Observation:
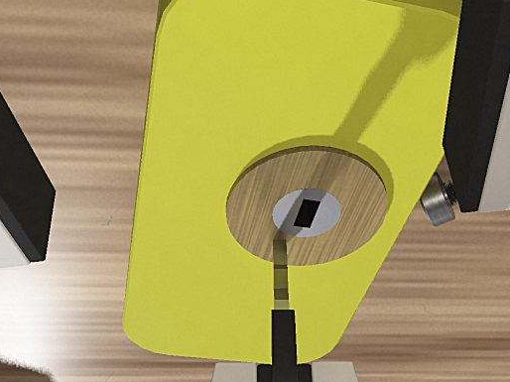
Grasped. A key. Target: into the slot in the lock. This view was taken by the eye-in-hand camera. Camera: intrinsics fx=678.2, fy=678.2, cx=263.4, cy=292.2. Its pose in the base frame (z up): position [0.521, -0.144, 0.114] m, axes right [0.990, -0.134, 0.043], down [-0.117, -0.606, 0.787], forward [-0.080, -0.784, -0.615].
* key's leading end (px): [279, 243]
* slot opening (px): [306, 213]
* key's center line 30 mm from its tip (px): [283, 379]
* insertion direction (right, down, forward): [-0.04, -0.79, 0.62]
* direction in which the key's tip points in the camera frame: [0.00, -0.75, 0.66]
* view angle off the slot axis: 46°
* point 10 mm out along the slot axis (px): [311, 256]
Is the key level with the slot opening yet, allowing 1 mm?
yes
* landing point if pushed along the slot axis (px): [279, 242]
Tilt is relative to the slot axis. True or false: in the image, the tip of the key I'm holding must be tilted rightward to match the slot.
False
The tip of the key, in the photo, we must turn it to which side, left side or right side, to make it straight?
left
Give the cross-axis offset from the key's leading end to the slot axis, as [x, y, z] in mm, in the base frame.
[5.6, 6.5, 0.0]
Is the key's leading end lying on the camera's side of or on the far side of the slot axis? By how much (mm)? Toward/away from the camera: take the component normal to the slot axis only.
far side, 6.7 mm
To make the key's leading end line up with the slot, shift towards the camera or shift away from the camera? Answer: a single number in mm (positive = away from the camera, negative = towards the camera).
-6.7
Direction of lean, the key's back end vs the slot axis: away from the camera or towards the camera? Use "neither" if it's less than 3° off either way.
towards
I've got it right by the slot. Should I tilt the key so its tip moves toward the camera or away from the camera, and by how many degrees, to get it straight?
Tip toward the camera, 4°
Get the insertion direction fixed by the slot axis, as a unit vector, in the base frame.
[0.00, 0.00, -1.00]
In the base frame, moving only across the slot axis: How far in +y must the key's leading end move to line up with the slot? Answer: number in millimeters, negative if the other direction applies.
+6.5
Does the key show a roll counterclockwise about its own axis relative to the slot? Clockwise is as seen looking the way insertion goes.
yes
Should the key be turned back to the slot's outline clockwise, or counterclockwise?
clockwise
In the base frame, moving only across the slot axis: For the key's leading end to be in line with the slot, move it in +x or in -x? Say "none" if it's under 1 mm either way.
+x
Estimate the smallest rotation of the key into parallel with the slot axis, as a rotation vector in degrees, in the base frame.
[4, 2, 0]
